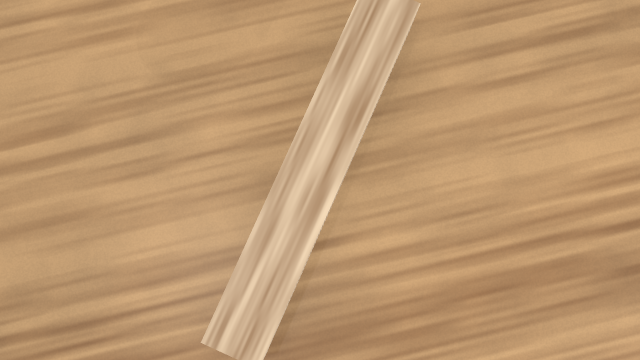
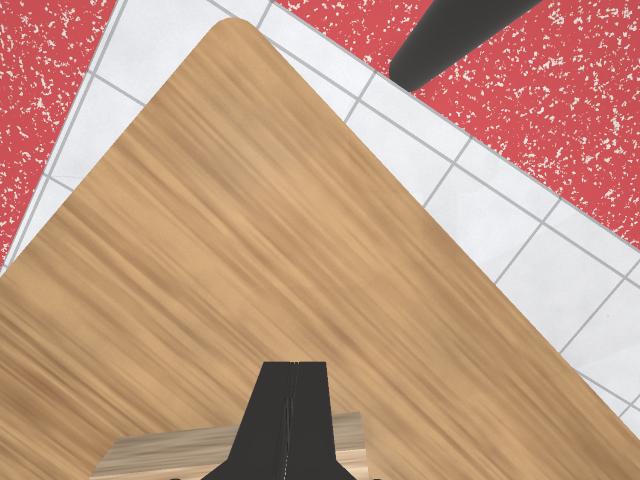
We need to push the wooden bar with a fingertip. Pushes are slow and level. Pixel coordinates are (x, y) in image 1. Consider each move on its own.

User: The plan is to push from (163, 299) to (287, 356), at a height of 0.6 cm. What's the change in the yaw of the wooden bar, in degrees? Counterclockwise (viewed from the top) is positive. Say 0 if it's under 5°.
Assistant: 25

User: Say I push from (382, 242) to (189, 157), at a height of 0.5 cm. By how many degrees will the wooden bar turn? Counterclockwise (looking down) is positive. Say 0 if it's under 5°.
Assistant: -41

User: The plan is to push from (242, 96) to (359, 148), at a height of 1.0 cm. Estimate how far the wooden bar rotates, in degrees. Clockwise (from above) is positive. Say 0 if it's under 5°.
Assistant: 25

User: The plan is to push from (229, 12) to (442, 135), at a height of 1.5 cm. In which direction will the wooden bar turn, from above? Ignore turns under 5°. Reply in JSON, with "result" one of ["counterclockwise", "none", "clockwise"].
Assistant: {"result": "clockwise"}

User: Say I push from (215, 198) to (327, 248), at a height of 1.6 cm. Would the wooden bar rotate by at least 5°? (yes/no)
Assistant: yes

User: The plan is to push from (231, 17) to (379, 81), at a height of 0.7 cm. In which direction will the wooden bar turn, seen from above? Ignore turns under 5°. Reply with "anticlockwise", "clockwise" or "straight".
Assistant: clockwise

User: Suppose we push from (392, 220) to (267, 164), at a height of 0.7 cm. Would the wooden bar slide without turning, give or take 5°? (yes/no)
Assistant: no
